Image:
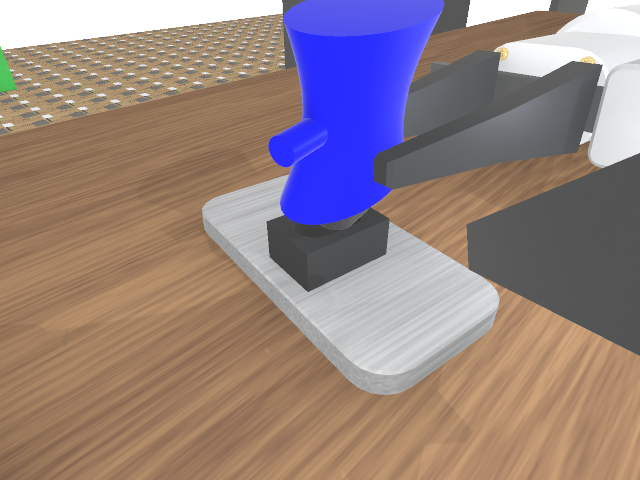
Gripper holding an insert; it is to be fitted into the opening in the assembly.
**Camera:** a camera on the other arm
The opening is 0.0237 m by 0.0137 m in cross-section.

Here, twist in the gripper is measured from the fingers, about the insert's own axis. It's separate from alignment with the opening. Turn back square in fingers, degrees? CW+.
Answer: +17.7°
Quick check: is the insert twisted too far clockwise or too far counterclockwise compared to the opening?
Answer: counterclockwise
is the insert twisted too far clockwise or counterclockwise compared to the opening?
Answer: counterclockwise
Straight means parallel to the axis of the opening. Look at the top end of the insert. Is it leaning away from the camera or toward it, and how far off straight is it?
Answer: Toward the camera, 7.4 degrees
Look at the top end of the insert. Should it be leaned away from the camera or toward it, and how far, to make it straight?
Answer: Away from the camera, 7.4 degrees
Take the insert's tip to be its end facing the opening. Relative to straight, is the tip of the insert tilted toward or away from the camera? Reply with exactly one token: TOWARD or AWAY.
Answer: AWAY
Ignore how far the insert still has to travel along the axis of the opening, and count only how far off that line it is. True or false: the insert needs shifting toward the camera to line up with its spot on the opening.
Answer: True
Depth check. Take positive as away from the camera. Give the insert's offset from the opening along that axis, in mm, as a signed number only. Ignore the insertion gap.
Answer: +4
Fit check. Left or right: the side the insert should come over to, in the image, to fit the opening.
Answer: Left
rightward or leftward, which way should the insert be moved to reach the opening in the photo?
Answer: leftward
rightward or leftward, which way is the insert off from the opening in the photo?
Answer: rightward
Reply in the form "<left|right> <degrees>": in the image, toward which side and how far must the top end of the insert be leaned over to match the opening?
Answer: left 4.9
